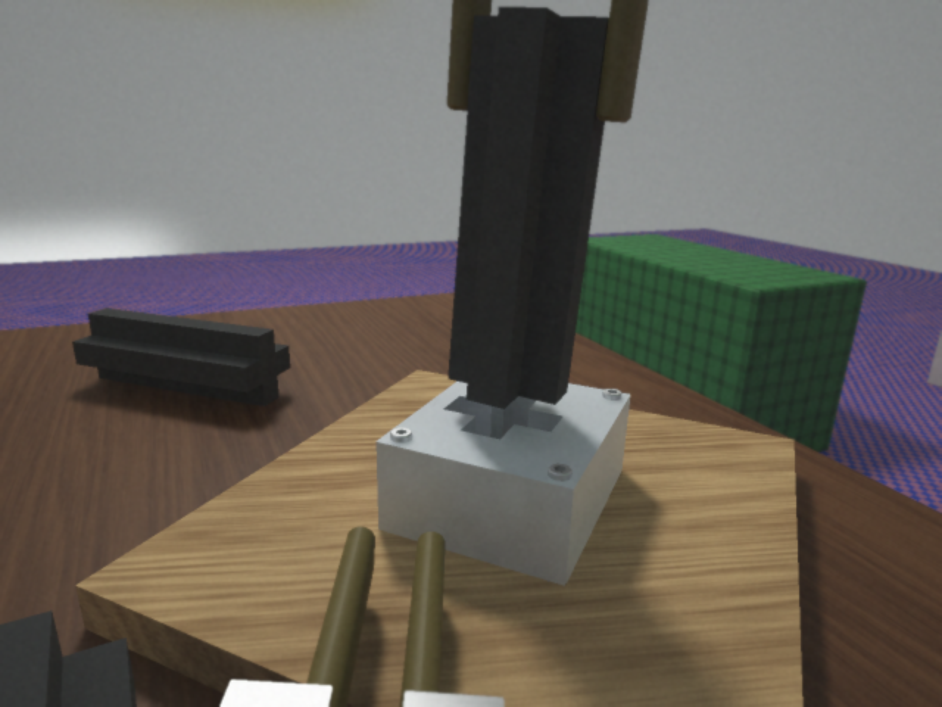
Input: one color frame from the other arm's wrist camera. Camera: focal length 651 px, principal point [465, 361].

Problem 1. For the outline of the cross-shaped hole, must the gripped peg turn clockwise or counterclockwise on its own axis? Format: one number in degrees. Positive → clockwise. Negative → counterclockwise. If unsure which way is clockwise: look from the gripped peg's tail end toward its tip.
0
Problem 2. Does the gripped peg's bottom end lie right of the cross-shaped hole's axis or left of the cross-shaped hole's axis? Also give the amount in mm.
right, 1 mm
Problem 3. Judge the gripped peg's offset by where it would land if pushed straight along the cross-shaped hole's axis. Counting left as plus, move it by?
1 mm
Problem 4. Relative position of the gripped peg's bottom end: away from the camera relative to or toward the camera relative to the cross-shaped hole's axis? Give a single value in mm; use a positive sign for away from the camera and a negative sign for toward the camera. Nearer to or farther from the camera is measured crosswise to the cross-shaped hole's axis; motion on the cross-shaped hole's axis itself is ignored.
0
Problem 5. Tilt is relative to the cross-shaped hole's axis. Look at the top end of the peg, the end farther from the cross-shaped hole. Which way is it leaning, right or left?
Right
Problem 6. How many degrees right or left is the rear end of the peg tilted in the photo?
3° right.
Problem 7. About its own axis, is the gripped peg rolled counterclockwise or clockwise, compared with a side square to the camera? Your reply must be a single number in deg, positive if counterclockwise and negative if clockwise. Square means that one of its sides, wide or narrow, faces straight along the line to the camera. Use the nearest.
-19
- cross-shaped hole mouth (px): [502, 412]
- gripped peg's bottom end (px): [507, 385]
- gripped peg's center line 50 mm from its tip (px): [523, 231]
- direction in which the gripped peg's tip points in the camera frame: [-0.08, 0.94, 0.34]
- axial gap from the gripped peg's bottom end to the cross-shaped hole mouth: 10 mm
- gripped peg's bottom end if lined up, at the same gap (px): [503, 384]
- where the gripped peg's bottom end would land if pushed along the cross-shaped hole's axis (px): [505, 413]
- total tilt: 3 degrees
